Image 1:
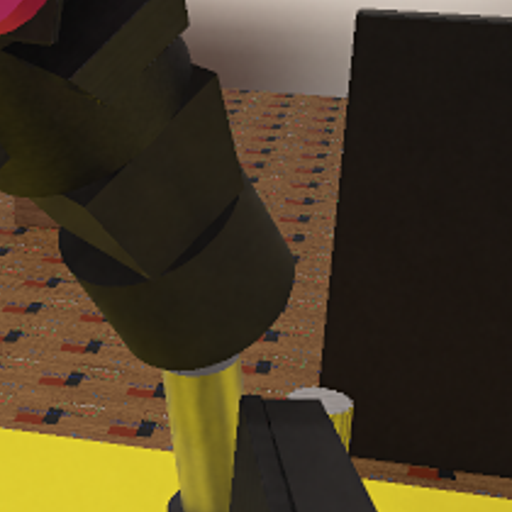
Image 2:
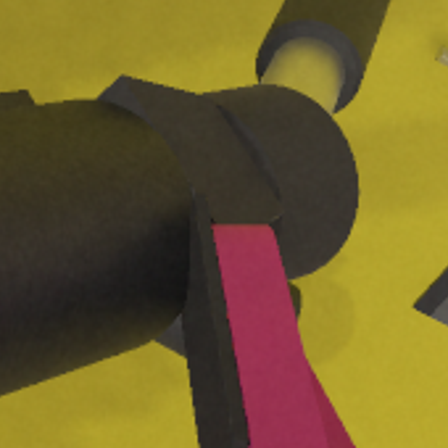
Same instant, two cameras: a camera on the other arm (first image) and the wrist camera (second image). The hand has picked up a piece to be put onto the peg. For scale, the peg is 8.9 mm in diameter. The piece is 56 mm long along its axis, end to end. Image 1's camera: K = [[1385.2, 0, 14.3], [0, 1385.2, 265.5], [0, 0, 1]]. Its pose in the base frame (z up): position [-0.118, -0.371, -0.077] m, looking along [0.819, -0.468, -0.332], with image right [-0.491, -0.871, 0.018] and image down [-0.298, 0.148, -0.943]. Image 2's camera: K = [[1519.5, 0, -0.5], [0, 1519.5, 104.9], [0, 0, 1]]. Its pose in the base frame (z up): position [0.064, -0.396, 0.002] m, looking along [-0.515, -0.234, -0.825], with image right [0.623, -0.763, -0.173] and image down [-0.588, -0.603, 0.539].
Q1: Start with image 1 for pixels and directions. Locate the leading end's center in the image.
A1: [205, 294]
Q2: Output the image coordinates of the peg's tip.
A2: [199, 355]
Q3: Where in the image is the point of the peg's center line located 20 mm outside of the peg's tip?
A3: [177, 191]
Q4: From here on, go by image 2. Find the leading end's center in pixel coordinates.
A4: [271, 181]
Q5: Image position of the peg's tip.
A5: [276, 140]
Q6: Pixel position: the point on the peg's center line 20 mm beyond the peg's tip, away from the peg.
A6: [239, 225]
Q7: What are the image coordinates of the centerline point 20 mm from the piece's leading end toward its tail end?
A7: [159, 209]
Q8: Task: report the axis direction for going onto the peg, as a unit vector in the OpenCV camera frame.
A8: [0.34, -0.39, 0.86]
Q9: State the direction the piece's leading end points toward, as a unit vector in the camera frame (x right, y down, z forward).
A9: [0.67, -0.09, 0.74]
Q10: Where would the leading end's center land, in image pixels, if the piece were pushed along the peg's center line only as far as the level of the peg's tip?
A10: [284, 152]
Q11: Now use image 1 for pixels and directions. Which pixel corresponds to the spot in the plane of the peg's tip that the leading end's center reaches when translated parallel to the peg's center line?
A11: [213, 351]
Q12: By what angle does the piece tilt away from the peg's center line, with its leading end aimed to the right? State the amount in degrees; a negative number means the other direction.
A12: 18
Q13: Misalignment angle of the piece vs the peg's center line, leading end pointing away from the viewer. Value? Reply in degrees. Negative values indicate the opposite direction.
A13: 19
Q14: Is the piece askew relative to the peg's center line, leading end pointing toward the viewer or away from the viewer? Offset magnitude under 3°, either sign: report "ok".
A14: away
